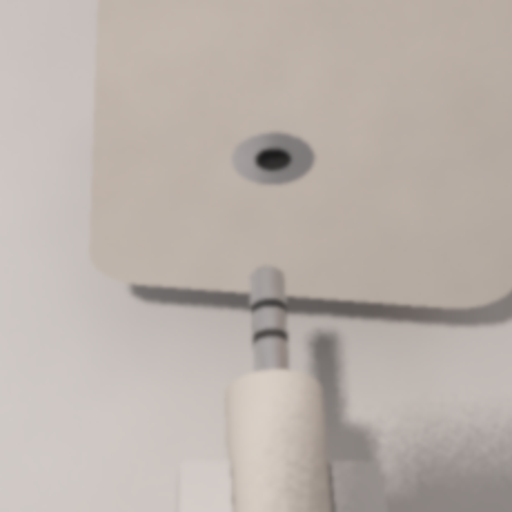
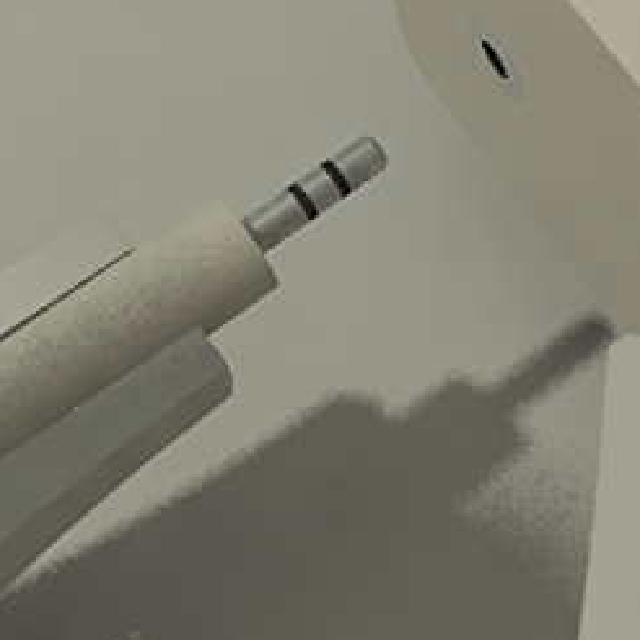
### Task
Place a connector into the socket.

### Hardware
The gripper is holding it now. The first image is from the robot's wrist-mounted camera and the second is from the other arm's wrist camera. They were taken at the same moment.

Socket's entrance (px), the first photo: [272, 159]
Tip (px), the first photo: [266, 272]
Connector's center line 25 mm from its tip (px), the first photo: [279, 497]
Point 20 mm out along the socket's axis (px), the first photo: [270, 321]
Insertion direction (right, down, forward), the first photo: [0.09, -0.88, 0.46]
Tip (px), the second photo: [378, 148]
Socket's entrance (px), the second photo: [495, 59]
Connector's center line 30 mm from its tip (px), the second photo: [87, 352]
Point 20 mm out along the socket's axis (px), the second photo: [299, 180]
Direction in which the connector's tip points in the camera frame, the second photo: [0.77, -0.57, 0.27]
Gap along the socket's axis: 12.3 mm
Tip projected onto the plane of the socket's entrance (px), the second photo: [496, 75]
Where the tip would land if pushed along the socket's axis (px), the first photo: [268, 176]

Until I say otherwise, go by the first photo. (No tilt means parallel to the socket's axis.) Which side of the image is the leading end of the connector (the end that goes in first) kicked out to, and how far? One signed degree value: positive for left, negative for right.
3°

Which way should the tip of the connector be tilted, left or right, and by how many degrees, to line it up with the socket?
Right, 3 degrees

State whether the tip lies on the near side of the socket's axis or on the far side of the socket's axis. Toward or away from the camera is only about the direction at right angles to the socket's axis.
Far side

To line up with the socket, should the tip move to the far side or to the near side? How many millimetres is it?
Near side, 2.9 mm

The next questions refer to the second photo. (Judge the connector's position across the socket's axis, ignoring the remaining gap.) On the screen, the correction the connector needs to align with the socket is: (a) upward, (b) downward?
(a) upward

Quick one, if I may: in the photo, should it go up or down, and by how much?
Up, 1.3 mm
